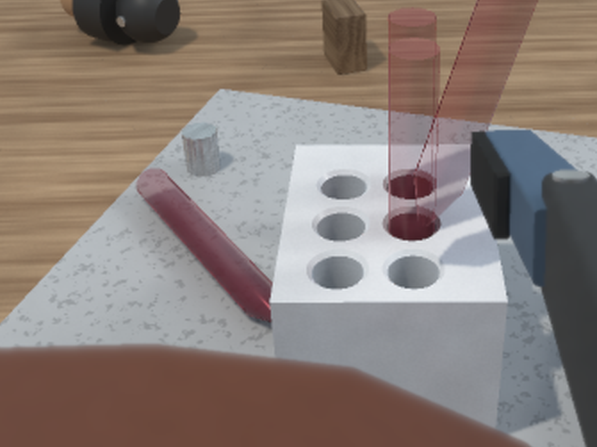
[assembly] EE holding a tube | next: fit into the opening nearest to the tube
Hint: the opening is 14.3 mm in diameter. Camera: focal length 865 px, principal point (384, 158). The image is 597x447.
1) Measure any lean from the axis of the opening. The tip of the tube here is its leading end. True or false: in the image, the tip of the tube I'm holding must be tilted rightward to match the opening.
True
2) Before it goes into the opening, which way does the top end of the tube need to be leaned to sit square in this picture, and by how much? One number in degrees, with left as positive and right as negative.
17.3°
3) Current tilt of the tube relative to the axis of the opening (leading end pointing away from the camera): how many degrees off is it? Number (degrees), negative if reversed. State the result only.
-9.7
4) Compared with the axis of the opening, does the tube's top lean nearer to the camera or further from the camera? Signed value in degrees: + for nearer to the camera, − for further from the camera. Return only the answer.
-9.7
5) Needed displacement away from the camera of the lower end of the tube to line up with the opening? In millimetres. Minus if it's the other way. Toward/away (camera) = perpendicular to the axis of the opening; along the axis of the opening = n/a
-1
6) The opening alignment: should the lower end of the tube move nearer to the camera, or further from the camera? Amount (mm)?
nearer, 1 mm
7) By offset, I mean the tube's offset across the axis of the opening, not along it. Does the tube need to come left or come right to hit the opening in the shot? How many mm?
Left, 2 mm
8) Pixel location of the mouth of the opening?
(413, 268)
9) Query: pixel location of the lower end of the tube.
(423, 222)
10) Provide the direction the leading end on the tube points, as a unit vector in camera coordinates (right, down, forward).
[-0.30, 0.88, 0.38]
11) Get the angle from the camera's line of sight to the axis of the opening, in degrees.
50.6°
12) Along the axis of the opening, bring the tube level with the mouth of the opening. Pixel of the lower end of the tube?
(422, 267)
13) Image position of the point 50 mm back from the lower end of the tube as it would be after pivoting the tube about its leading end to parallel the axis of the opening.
(428, 49)
